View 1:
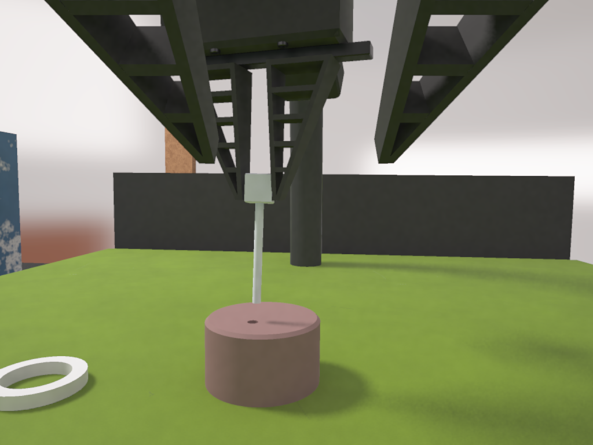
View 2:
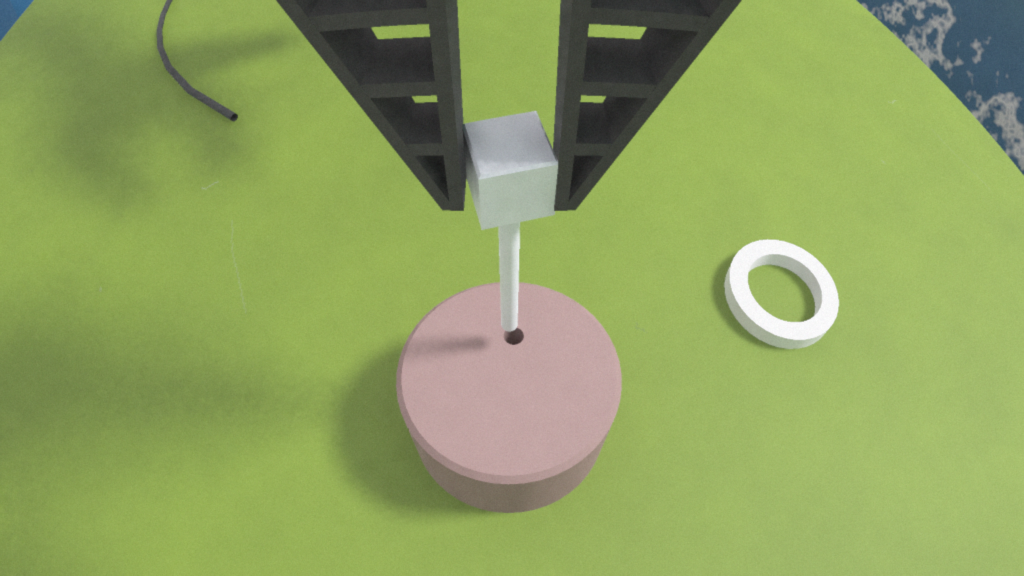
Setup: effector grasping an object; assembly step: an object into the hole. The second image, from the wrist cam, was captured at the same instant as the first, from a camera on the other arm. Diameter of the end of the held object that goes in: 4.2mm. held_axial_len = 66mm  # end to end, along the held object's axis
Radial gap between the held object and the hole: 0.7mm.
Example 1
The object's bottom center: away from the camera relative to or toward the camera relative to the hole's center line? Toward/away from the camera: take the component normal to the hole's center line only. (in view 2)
Toward
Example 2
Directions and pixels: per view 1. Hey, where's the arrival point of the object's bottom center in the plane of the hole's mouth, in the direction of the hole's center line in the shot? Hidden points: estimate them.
(256,321)
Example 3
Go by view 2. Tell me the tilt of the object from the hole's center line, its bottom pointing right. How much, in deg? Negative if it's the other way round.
0
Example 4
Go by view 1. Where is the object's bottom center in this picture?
(256,302)
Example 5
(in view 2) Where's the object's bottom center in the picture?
(509,324)
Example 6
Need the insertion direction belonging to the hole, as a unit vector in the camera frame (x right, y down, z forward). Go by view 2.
[0.00, 0.57, 0.82]
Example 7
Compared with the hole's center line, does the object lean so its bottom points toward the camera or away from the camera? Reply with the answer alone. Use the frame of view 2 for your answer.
Away
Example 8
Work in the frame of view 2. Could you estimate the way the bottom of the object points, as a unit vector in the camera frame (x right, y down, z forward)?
[0.00, 0.51, 0.86]
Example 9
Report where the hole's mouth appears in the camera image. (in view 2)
(513,335)
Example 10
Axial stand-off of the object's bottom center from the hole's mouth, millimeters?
9.6 mm
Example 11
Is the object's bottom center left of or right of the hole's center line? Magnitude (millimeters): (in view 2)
Left, 1.2 mm
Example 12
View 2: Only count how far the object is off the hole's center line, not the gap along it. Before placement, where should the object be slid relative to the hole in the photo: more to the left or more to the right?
It should be slid more to the right.
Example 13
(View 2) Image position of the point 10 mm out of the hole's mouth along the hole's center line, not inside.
(513,316)
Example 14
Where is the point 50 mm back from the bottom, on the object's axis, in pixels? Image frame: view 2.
(509,200)
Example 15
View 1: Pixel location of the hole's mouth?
(252,321)
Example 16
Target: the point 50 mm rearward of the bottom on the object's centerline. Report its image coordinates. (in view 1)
(259,205)
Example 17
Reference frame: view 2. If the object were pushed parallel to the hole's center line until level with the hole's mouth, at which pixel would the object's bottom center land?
(509,342)
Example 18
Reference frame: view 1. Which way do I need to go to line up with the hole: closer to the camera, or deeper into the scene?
Closer to the camera.
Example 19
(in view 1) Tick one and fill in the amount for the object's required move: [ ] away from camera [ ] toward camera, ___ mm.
Toward camera, 1.4 mm
